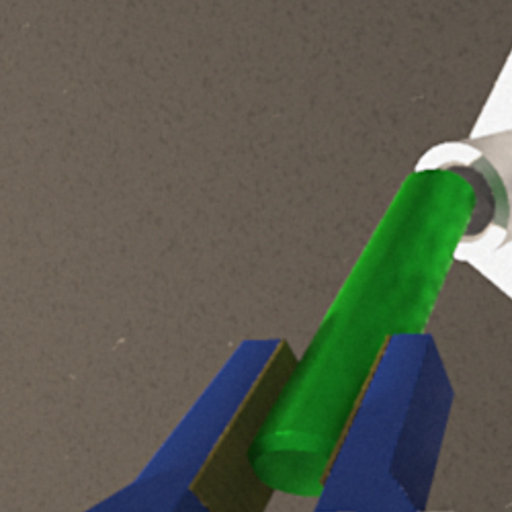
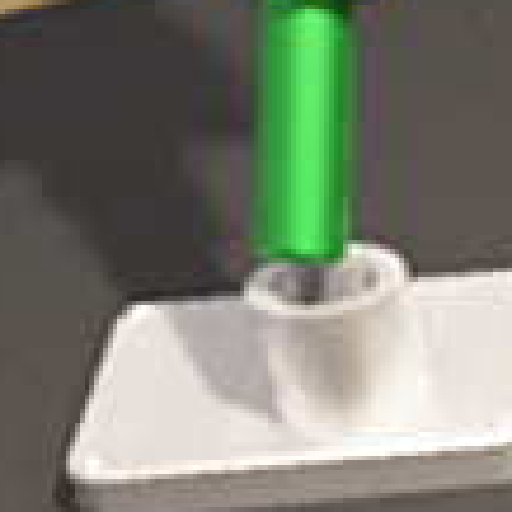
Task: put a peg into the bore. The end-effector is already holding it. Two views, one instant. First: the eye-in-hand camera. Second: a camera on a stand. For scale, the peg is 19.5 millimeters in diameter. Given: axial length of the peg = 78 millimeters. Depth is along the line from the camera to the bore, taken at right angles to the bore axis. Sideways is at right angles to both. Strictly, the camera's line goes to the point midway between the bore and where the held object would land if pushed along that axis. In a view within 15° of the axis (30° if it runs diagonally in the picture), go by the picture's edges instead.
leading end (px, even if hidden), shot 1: (441, 191)
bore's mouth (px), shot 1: (459, 202)
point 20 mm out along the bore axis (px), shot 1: (405, 222)
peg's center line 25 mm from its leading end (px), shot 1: (409, 256)
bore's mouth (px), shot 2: (325, 280)
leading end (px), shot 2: (300, 262)
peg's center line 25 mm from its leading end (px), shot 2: (303, 146)
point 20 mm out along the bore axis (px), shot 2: (304, 196)
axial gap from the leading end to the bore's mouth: 6.1 mm
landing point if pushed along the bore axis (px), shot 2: (306, 287)
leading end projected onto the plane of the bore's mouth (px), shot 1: (457, 186)
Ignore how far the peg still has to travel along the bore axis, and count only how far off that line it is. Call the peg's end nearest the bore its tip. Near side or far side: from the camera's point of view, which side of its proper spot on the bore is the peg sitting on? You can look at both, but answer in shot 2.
Near side
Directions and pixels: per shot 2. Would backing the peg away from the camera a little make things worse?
No
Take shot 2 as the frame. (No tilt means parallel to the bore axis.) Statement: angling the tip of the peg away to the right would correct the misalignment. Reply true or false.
true
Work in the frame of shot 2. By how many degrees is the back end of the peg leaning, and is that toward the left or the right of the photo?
16°, toward the right.
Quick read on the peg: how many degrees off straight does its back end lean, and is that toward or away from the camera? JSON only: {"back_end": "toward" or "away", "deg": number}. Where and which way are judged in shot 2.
{"back_end": "away", "deg": 28}
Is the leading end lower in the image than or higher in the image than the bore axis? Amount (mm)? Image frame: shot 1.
higher, 4.6 mm
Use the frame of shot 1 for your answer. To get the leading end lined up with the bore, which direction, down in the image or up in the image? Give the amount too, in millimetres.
down, 4.6 mm
